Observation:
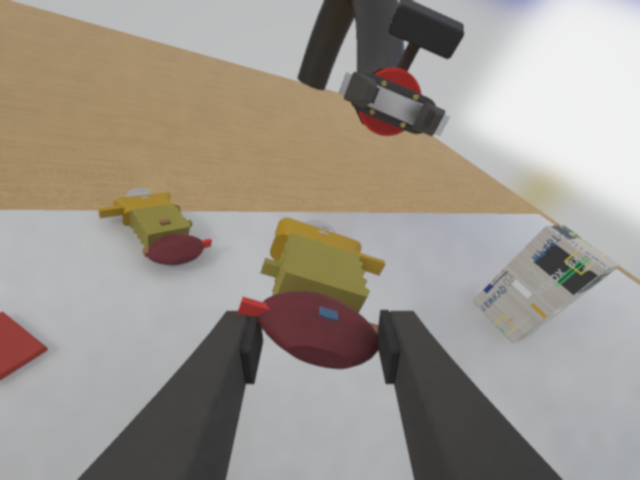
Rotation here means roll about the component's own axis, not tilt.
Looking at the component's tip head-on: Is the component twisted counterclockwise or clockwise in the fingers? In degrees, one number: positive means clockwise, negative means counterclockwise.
-20.5
